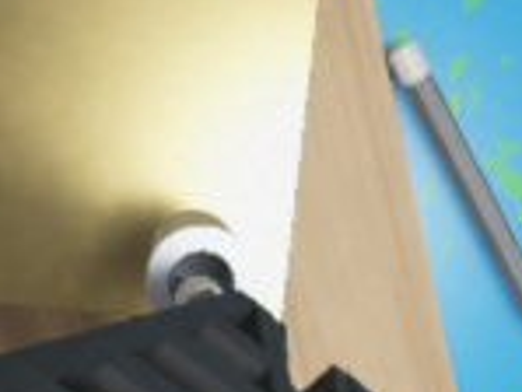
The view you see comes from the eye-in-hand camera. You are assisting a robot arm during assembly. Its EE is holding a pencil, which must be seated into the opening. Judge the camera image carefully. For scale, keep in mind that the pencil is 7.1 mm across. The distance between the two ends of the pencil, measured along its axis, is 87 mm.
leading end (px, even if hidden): (197, 296)
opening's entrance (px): (202, 283)
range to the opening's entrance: 15.9 cm
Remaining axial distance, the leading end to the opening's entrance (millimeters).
Can't tell exactly when looking along the axis: roughly 8 to 25 mm. A look from the side would help.
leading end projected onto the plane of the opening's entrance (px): (194, 283)
